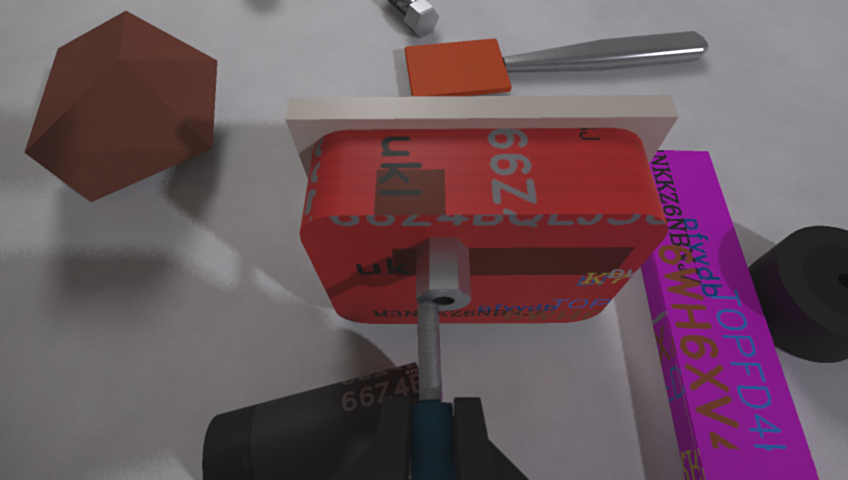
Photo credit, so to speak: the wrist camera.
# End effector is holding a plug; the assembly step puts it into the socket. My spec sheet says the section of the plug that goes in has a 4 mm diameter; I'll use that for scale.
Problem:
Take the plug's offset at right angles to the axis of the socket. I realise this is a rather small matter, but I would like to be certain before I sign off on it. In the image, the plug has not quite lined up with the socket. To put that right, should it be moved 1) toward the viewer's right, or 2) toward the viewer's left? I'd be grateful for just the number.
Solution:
1
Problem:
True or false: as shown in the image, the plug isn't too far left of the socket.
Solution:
False
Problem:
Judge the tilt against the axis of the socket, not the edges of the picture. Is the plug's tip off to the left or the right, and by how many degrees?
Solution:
The left, 2°
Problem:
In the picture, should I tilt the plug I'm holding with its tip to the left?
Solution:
No
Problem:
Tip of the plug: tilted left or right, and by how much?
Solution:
Left by 2°
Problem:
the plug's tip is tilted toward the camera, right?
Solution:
yes
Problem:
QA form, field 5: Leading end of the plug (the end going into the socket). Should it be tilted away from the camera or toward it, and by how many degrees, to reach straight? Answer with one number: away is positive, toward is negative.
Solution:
6°
